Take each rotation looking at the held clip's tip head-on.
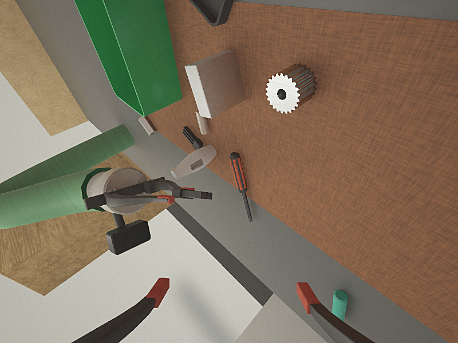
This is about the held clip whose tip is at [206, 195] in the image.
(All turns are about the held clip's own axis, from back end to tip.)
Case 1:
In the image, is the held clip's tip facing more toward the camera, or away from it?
toward
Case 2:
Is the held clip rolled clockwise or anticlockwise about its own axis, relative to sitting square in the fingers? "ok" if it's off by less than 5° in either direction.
clockwise
